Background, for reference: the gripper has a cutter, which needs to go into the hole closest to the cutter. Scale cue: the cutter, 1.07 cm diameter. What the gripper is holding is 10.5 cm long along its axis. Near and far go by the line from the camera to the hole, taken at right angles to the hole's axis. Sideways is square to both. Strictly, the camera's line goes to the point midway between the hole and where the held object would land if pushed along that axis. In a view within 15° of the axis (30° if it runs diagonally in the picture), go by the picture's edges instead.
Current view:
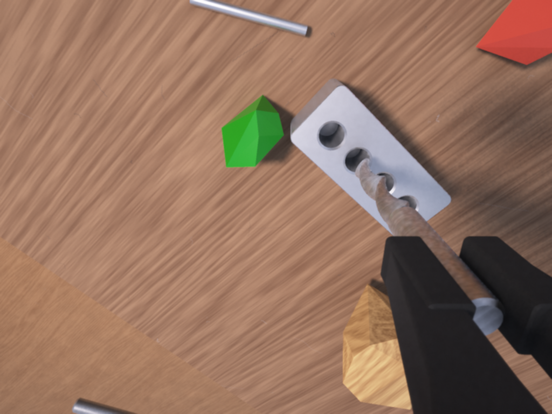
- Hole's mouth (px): (357, 161)
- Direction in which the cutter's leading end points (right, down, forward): [0.00, -0.41, 0.91]

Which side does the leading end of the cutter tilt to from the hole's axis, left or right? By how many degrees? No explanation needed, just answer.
Left, 3 degrees

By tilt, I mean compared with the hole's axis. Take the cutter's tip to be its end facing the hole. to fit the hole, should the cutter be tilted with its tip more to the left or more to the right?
right
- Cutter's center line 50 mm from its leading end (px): (395, 209)

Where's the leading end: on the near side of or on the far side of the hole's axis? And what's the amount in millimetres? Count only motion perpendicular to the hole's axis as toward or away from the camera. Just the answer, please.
Far side, 0.2 mm

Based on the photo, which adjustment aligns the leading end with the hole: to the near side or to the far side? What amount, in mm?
Near side, 0.2 mm

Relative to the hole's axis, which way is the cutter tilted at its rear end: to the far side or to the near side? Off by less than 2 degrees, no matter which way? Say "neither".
neither
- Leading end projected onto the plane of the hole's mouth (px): (358, 161)
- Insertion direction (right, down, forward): [0.04, -0.44, 0.90]
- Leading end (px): (362, 167)
